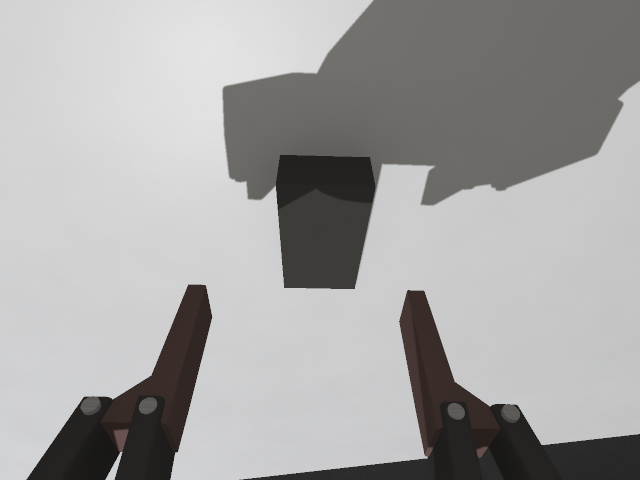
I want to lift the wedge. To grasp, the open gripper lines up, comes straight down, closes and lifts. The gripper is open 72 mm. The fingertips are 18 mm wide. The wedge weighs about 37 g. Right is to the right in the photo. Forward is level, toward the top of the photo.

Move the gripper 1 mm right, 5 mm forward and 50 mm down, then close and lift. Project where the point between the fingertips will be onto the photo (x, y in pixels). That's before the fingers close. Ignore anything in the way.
(311, 212)

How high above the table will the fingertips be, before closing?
7 mm

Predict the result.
It's held firmly, and lifts cleanly.
